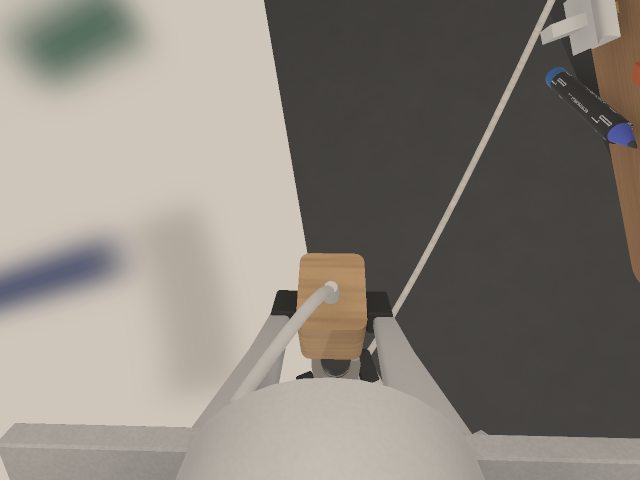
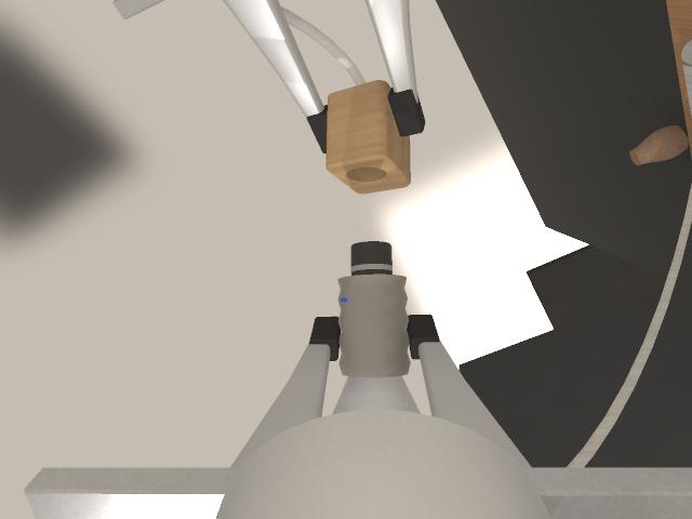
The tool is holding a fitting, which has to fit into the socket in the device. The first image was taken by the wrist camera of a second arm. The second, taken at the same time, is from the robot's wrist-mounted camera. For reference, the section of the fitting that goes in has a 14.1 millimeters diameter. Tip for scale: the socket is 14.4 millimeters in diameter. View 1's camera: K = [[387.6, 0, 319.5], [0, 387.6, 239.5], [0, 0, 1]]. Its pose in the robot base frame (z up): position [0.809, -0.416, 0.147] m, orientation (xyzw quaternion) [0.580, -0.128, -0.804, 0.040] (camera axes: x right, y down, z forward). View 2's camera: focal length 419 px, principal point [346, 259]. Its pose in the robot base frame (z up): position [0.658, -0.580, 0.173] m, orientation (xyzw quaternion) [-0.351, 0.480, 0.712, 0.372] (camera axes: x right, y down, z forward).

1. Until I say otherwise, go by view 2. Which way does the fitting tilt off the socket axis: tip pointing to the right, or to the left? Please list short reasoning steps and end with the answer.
Tip at [371, 245]
50 mm back along its center line: [375, 396]
If it were straight, that would be at [370, 397]
The difference has a component of 5.0 px to the right
At about 3.11 px/mm, that's 5.0 / 3.11 = 1.6 mm
Its rear end leans asin(1.6 / 50) = 2° that way, so its tip points to the left
=> left

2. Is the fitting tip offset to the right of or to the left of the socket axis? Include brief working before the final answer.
Tip at [371, 245], socket at [366, 175]
Gap along the axis ≈ 26.3 mm
Pushed straight in, it lands at [371, 173]
Its miss has a component of 4.8 px to the right
Scale that way ≈ 2.79 px/mm
Offset = 4.8 / 2.79 = 1.7 mm
=> right

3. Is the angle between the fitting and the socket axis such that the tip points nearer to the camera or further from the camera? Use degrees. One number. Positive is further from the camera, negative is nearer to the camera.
-2

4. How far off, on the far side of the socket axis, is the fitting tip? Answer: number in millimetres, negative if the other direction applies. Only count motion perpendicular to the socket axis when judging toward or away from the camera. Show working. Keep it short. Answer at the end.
View 2: tip at [371, 245], socket at [366, 175]
View 1: tip at [335, 355], socket at [330, 329]
Let g be the gap along the axis, d the offset away from view 2's camera, and s the offset to the right in view 2
s ≈ 1.7 mm
In view 2 it looks 23.5 mm out along the axis: 0.92 g + 0.39 d = 23.5
In view 1 it looks 11.4 mm out along the axis: 0.4 g - 0.84 d - 0.36 s = 11.4
Solving: g = 26.3 mm, d = -1.8 mm
=> -1.8
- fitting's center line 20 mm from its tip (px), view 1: [335, 368]
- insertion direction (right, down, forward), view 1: [-0.02, -0.59, -0.80]
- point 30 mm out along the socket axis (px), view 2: [365, 257]
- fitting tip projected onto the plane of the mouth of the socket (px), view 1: [336, 332]
